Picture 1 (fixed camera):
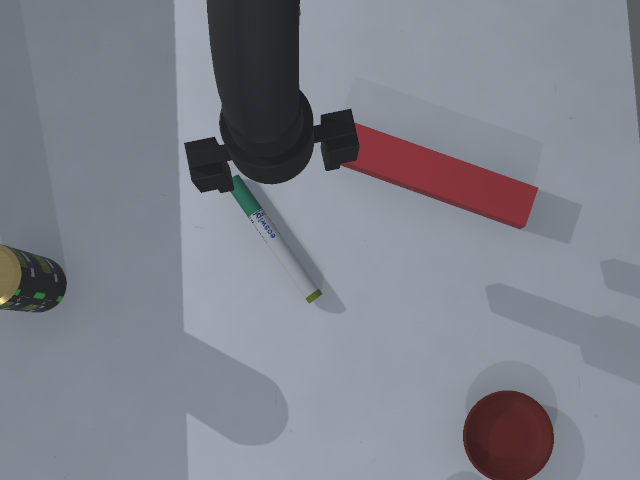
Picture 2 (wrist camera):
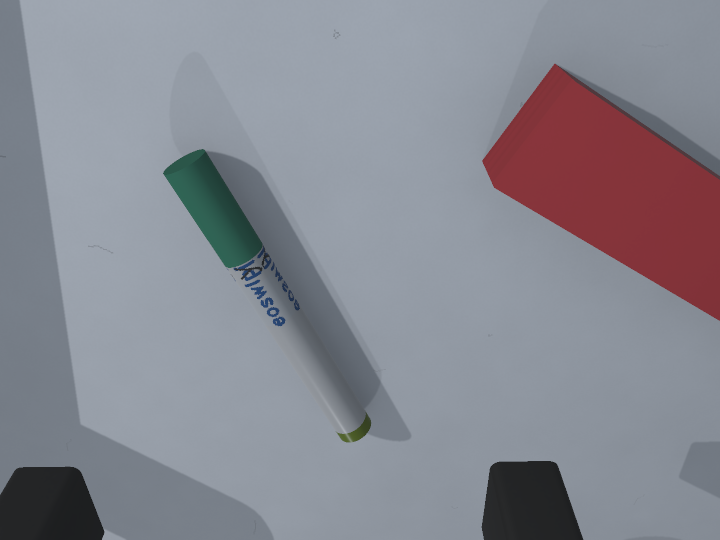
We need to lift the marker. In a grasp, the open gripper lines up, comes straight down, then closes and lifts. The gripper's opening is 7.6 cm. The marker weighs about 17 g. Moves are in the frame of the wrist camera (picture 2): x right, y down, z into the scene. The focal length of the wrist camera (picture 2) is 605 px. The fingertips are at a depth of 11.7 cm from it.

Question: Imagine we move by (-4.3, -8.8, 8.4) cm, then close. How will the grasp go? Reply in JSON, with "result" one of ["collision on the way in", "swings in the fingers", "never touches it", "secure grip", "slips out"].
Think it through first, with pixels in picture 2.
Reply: Open fingertips: (74, 140) and (302, 136)
Their height above the table: 0.9 cm
Way in: clear.
The fingers overlap it by 0.7 cm from their tips.
They meet a corner or a slope.
That's too steep for friction to hold.
Answer: {"result": "slips out"}
